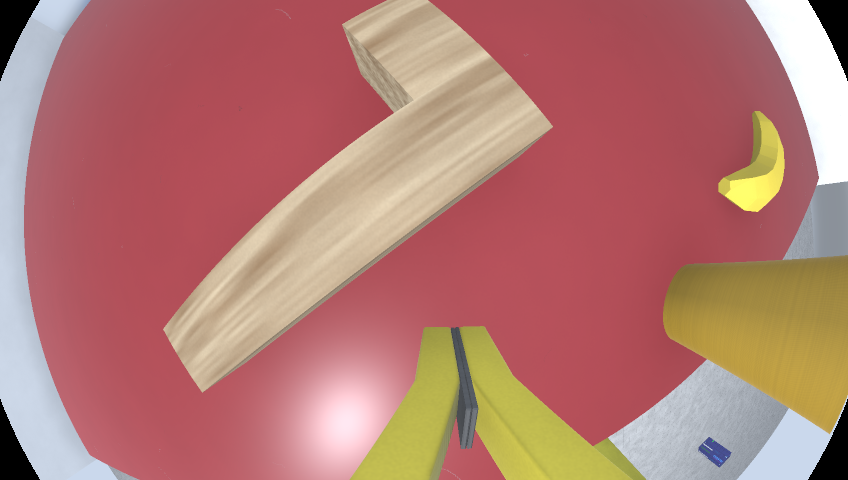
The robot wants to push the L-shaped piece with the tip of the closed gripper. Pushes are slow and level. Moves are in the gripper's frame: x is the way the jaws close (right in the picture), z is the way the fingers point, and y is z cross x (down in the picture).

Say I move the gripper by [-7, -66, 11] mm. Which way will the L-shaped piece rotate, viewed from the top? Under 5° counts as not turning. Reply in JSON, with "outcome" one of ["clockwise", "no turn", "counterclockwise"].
{"outcome": "counterclockwise"}

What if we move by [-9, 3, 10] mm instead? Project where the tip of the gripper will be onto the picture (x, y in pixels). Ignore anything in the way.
[425, 339]

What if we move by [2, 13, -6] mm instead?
[459, 386]

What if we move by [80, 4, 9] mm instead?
[627, 325]

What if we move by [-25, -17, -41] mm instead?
[340, 379]
